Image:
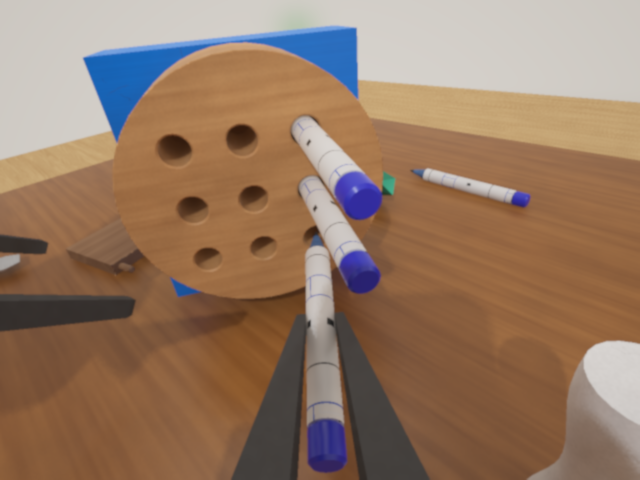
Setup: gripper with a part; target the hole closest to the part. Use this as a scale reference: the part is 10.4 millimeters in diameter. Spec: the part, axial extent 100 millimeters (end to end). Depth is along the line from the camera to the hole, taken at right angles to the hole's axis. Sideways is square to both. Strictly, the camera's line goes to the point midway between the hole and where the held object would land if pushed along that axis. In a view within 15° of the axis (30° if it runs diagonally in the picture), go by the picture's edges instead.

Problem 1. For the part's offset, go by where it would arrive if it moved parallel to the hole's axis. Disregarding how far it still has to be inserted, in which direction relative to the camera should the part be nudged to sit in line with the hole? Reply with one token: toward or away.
away
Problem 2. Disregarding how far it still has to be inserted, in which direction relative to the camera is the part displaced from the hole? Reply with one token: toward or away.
toward
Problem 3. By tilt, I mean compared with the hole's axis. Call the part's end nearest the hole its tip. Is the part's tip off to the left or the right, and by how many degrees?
The right, 14°
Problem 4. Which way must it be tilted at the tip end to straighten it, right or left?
left
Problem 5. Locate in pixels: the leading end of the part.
x=316, y=232
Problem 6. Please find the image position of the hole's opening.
x=316, y=237
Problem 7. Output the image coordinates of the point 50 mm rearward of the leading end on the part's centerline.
x=320, y=314
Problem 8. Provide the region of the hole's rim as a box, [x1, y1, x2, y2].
[304, 226, 328, 248]
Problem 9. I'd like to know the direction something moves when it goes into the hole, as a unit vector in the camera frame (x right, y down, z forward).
[-0.25, -0.52, 0.82]
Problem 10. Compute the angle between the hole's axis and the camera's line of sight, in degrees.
35°
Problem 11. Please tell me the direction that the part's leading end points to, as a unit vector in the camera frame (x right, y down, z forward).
[-0.04, -0.62, 0.79]
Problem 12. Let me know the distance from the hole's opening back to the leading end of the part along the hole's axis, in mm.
0.3 mm
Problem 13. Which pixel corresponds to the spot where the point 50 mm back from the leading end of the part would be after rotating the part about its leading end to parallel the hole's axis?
x=349, y=301
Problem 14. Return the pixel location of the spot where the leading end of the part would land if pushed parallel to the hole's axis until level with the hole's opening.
x=316, y=232
